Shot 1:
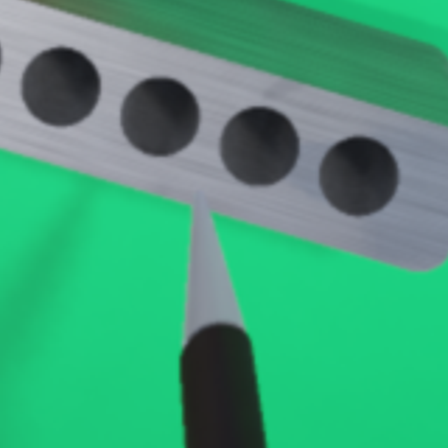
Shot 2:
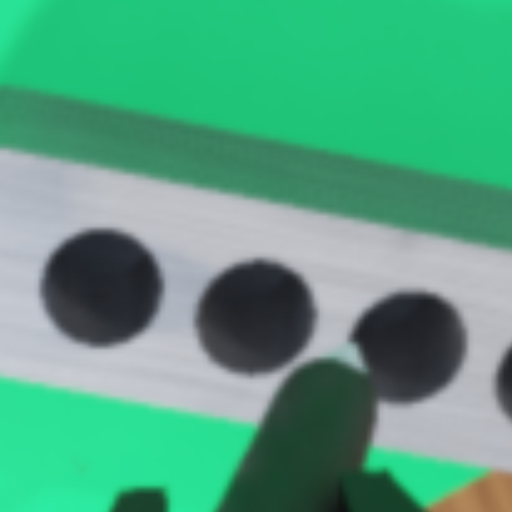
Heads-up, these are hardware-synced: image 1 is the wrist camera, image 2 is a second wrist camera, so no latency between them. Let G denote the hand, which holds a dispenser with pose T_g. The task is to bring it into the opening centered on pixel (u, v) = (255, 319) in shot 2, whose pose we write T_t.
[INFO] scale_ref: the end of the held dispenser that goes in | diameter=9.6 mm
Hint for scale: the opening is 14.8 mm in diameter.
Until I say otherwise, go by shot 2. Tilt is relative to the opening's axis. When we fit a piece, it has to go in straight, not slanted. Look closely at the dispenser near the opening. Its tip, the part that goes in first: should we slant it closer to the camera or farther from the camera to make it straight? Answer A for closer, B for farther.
A
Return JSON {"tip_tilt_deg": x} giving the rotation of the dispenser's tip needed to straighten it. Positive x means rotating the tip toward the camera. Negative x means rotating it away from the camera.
{"tip_tilt_deg": 13}
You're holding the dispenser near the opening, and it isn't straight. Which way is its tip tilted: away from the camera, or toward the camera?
away
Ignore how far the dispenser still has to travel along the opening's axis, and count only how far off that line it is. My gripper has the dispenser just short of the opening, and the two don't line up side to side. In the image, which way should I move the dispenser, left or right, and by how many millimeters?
Left, 9 mm
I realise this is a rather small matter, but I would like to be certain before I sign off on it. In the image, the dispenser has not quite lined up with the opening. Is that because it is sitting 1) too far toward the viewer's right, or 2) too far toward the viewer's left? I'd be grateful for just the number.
1
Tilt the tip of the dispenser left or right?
Left
